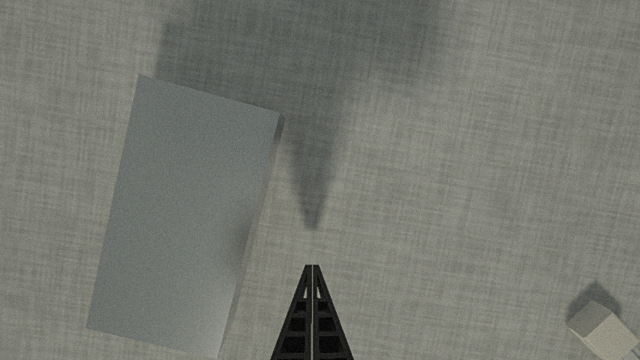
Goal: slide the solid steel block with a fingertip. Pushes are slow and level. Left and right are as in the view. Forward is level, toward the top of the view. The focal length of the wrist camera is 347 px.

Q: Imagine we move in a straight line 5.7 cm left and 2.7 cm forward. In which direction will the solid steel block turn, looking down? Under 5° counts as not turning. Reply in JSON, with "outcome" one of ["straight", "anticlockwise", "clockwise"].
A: {"outcome": "straight"}

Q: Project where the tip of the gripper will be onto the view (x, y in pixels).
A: (178, 209)

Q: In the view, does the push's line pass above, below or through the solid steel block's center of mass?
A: Through it

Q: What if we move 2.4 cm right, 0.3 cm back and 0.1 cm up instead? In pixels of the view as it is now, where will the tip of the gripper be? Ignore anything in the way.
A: (365, 276)
